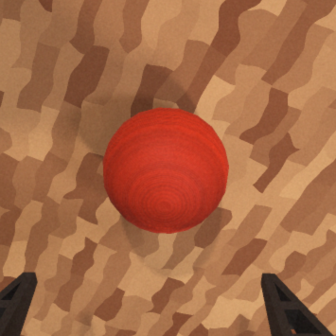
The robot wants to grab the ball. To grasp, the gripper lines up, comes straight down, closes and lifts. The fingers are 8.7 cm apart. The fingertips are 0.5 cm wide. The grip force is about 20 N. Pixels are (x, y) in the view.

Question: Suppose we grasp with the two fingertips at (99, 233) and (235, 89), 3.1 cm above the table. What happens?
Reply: It's held firmly, and lifts cleanly.
